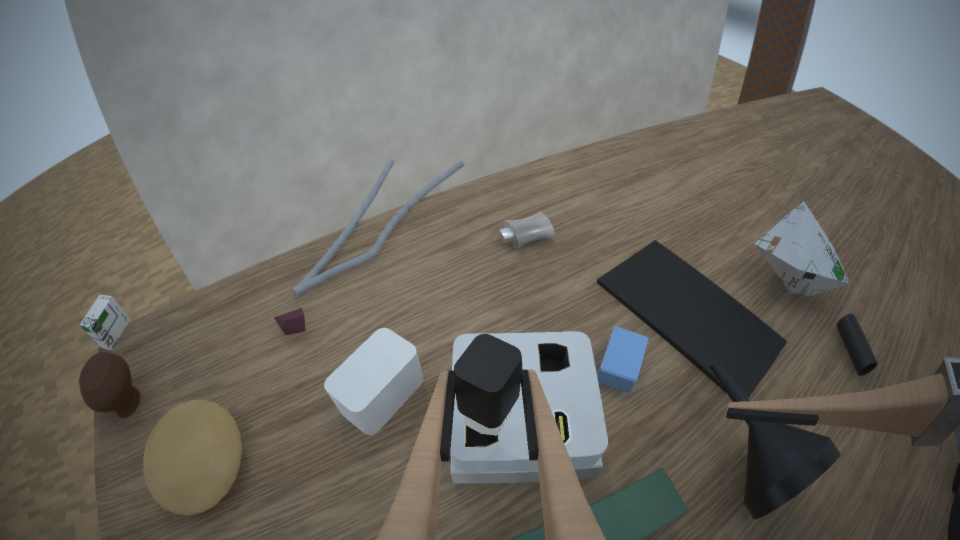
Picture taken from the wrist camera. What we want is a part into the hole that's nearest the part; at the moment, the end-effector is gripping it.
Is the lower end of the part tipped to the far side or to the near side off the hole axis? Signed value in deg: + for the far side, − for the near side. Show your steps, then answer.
If it were straight, the part would be seen about 25° from end-on
It's seen about 25° from end-on
Its rear end leans 25 - 25 = 0°
Answer: 0
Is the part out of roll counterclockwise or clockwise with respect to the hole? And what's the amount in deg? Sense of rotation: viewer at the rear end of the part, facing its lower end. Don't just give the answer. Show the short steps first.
Across its lower end, its midline runs from x=474, y=409 to x=503, y=424
Matched to the hole, that would run from x=471, y=417 to x=506, y=416
So it's rolled about 32° clockwise
Answer: 32° clockwise
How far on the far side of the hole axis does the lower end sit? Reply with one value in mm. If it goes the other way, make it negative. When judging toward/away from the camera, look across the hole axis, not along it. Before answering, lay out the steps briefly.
Lower end at x=488, y=417, hole at x=481, y=429
Gap along the axis ≈ 20.0 mm
Pushed straight in, it lands at x=489, y=437
Its miss has a component of 7.5 px to the near side
Scale that way ≈ 2.2 px/mm
Offset = 7.5 / 2.2 = 3.4 mm
Answer: -3.4
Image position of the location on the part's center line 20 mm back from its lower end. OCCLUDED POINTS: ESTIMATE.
x=488, y=391
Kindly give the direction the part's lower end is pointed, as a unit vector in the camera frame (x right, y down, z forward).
[0.02, 0.70, 0.71]
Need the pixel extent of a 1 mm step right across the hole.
2.4
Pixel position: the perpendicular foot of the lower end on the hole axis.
x=480, y=409
